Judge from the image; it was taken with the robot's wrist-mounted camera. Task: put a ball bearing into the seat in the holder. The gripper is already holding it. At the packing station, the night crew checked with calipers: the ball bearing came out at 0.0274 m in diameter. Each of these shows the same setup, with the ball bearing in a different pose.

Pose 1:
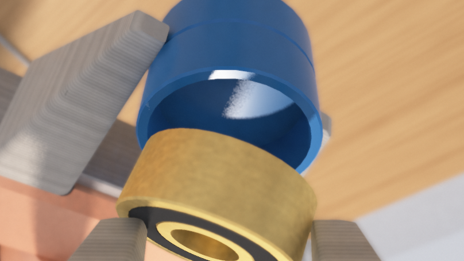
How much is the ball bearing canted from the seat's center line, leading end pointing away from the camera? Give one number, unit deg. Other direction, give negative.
-13
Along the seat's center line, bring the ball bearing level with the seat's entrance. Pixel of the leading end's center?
(231, 132)
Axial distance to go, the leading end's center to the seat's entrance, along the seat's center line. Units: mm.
10.4 mm

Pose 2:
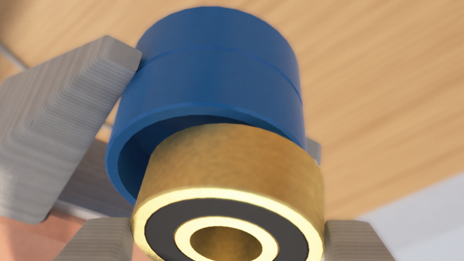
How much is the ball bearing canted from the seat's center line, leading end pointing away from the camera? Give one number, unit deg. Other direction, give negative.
0
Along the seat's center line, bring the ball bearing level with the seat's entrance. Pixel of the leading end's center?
(235, 178)
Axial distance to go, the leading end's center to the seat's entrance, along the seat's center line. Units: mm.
1.5 mm

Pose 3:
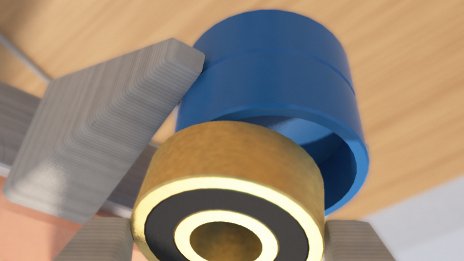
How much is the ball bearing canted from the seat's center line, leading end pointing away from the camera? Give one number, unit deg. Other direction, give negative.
7
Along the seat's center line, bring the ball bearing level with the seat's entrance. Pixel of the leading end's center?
(235, 175)
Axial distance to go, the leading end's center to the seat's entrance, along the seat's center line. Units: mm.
2.8 mm
